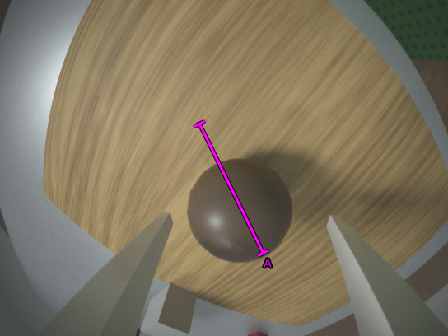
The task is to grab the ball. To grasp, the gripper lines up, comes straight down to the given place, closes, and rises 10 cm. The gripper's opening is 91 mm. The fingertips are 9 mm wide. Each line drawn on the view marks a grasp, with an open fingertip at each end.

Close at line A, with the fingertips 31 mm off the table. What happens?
It's held firmly, and lifts cleanly.
